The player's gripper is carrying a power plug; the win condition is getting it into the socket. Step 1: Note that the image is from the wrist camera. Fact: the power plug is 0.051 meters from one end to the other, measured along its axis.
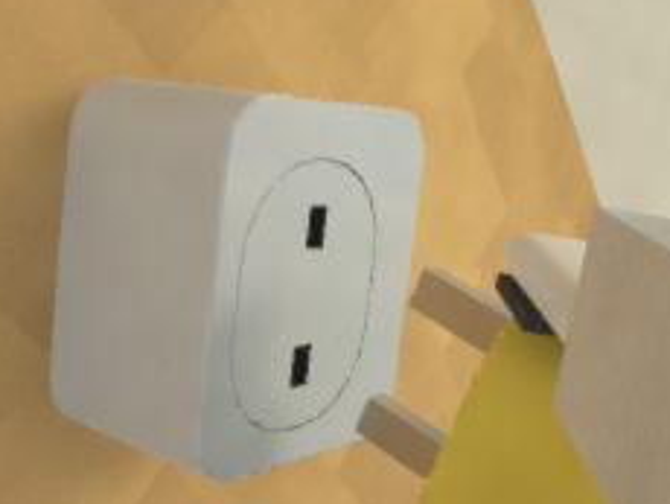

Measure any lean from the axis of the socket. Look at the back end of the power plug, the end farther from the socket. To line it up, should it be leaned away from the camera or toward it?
Toward it
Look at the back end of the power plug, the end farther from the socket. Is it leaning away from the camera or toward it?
Away
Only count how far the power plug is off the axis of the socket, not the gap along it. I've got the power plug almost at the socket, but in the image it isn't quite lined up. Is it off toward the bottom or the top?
bottom
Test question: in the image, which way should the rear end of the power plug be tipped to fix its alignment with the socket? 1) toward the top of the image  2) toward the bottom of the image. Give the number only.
1
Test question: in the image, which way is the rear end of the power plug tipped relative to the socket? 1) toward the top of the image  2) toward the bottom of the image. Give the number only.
2
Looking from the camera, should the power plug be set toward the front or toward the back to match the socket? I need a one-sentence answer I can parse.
It should be set toward the front.
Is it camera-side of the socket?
No.
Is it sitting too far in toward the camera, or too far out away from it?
Too far out away from it
